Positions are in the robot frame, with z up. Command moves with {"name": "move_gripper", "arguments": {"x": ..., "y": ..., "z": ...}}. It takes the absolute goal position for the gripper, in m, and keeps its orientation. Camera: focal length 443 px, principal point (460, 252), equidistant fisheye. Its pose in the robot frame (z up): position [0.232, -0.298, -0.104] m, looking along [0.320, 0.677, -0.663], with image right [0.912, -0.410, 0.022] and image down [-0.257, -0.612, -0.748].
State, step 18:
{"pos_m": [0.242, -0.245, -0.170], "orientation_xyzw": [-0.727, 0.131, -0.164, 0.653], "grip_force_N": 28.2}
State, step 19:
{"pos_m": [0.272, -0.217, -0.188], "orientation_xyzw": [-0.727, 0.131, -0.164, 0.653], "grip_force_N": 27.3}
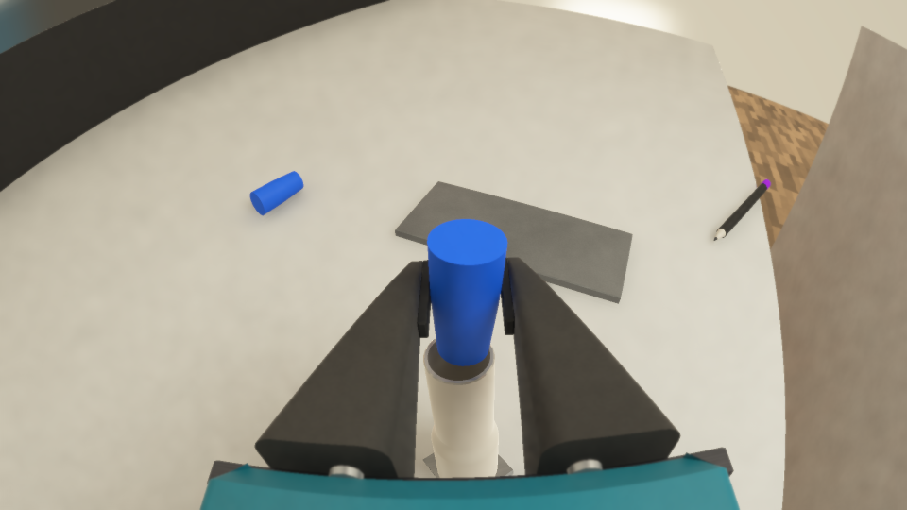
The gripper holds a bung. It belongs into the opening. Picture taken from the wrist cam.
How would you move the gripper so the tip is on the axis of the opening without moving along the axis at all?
{"name": "move_gripper", "arguments": {"x": 0.270, "y": -0.219, "z": -0.188}}
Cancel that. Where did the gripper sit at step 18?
[0.242, -0.245, -0.170]
